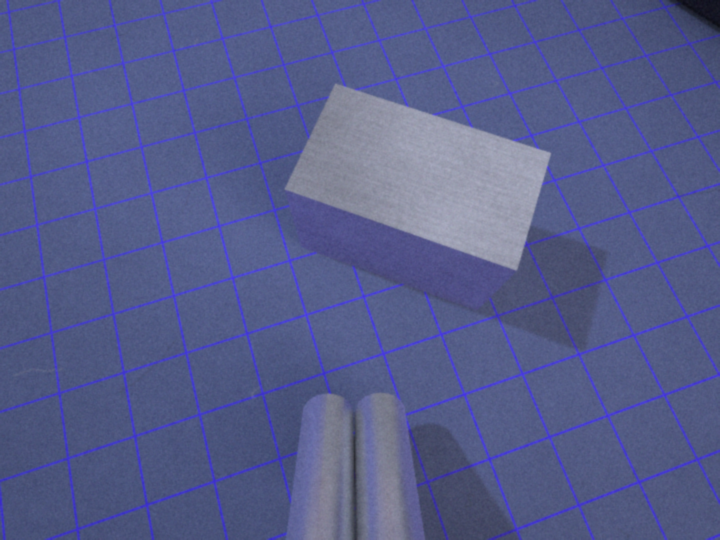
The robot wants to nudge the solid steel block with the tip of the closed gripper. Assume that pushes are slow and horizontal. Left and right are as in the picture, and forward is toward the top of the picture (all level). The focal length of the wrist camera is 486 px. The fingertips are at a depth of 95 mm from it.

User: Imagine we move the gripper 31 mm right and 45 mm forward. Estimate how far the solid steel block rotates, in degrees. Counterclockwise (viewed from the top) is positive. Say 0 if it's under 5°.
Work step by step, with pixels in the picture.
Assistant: The push goes from (354, 438) to (491, 227).
In the picture, it goes mostly up.
The center of mass is at (411, 205). Projected to the push's height, it's at (407, 219).
The push's line passes right of the center of mass.
Pushing up, right of the center of mass, turns it counterclockwise.
Answer: 50
